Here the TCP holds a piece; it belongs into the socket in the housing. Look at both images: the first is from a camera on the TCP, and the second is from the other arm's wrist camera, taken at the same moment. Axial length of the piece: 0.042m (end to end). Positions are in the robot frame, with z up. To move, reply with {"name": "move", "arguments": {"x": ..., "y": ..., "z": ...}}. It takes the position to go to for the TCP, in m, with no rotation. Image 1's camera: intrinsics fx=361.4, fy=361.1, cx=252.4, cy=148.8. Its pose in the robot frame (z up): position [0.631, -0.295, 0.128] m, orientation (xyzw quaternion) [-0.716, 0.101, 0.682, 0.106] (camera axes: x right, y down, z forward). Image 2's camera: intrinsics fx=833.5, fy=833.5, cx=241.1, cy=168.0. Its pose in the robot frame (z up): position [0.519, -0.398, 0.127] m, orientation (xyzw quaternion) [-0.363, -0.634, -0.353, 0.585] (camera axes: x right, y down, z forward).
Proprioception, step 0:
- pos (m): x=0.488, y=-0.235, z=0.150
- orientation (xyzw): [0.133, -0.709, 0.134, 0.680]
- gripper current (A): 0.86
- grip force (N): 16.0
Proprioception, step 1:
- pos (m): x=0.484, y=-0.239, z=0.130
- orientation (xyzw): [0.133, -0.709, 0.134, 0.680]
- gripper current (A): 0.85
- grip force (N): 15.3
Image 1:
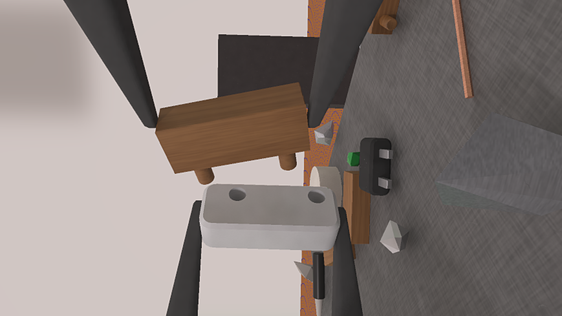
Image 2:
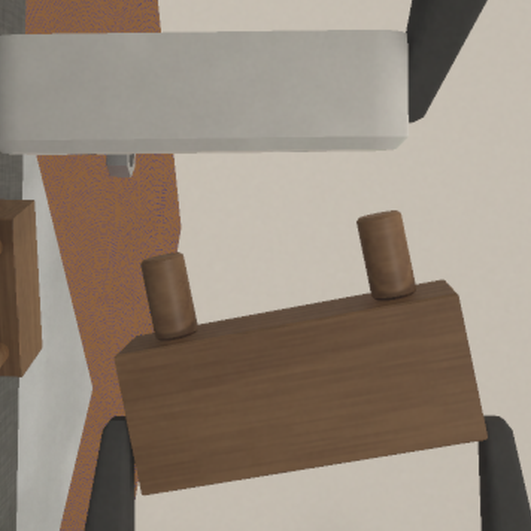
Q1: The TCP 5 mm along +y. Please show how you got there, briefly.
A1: Now at x=0.484, y=-0.239, z=0.130
Move by x=0.000, y=0.005, z=0.000
x: 0.484 + 0.000 = 0.484
y: -0.239 + 0.005 = -0.234
z: 0.130 + 0.000 = 0.130
So: {"name": "move", "arguments": {"x": 0.484, "y": -0.234, "z": 0.130}}
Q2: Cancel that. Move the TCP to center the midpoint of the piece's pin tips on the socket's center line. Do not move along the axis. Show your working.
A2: Now at x=0.484, y=-0.239, z=0.130
Move by x=0.002, y=-0.002, z=-0.016
x: 0.484 + 0.002 = 0.486
y: -0.239 - 0.002 = -0.241
z: 0.130 - 0.016 = 0.114
So: {"name": "move", "arguments": {"x": 0.486, "y": -0.241, "z": 0.114}}
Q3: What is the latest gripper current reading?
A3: 0.85 A
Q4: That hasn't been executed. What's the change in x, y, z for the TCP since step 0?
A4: x=-0.004, y=-0.004, z=-0.020
